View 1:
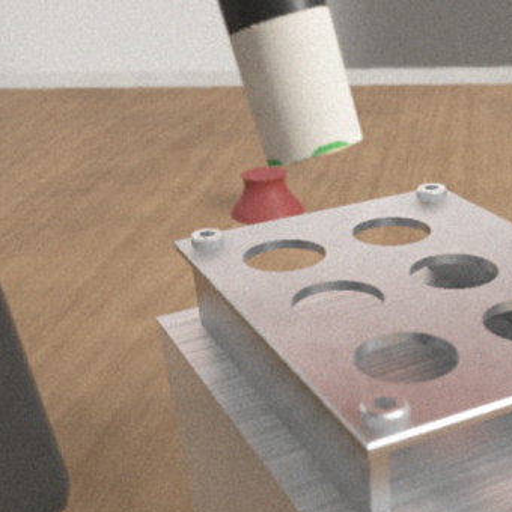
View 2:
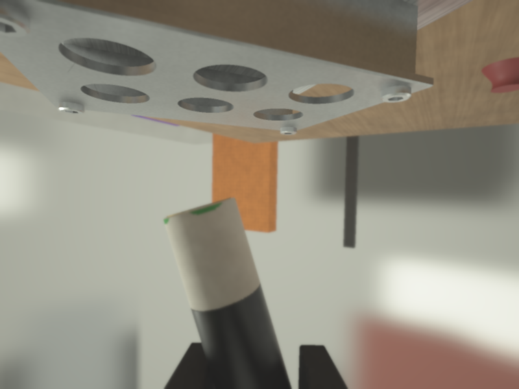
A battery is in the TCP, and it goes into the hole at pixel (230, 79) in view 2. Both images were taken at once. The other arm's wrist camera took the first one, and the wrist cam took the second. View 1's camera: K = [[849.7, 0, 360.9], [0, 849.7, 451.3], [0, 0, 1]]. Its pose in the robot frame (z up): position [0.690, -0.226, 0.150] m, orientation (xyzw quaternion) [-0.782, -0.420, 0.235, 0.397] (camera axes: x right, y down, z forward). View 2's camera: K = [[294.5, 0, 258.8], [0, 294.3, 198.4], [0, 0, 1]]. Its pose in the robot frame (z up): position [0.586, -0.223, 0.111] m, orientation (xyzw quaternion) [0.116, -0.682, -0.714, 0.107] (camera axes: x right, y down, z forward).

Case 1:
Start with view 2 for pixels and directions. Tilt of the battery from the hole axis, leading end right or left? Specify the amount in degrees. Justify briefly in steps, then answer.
Leading end at [199, 206]
30 mm back along its center line: [243, 350]
If it were straight, that would be at [197, 356]
The difference has a component of 45.2 px right
At about 5.06 px/mm, that's 45.2 / 5.06 = 8.9 mm
Its tail end leans asin(8.9 / 30) = 17° that way, so its leading end points left
So: 17° left
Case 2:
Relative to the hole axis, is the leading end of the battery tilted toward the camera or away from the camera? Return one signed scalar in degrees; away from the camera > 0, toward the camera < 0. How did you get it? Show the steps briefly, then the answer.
If it were straight, the battery would be seen about 94° from end-on
It's seen about 90° from end-on
Its tail end leans 94 - 90 = 4° toward the camera, so its leading end points away from the camera
So: 4
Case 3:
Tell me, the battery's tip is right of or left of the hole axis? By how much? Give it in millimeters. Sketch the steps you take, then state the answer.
Leading end at [199, 206], hole at [230, 79]
Gap along the axis ≈ 27.6 mm
Pushed straight in, it lands at [200, 63]
Its miss has a component of 30.1 px left
Scale that way ≈ 4.91 px/mm
Offset = 30.1 / 4.91 = 6.1 mm
So: 6.1 mm left
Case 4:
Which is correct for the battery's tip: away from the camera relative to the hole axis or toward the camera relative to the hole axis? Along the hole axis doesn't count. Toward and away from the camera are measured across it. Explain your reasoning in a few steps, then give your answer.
View 2: leading end at [199, 206], hole at [230, 79]
View 1: leading end at [315, 154], hole at [337, 299]
Let g be the gap along the axis, d the offset away from view 2's camera, and s the offset to the right in view 2
s ≈ -6.1 mm
In view 2 it looks 23.3 mm out along the axis: 0.94 g + 0.33 d + 0.02 s = 23.3
In view 1 it looks -2.1 mm across the axis (right is positive): 0.77 d - 0.64 s = -2.1
Solving: g = 27.7 mm, d = -7.8 mm
So: toward
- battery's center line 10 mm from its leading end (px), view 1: [295, 82]
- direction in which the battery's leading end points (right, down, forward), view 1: [0.27, 0.88, 0.39]
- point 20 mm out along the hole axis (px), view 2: [229, 170]
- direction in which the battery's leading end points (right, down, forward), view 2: [-0.28, -0.96, -0.03]
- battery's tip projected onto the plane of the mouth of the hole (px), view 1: [326, 325]
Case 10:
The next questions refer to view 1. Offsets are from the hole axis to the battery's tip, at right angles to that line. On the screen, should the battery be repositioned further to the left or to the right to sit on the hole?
It should be repositioned further to the right.
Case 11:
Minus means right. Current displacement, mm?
2.2 mm
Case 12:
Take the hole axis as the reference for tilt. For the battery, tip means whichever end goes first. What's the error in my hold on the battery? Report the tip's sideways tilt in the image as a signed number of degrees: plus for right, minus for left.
13°
